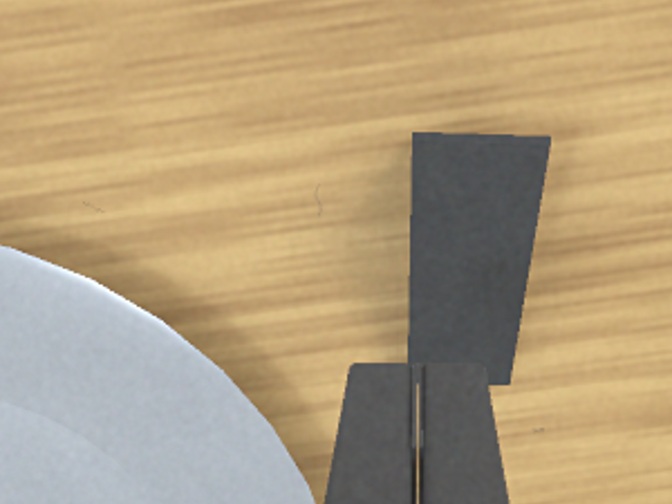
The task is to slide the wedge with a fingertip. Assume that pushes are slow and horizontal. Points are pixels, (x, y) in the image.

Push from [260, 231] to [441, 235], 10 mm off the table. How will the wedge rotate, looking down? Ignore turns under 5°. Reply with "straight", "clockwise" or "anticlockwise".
straight
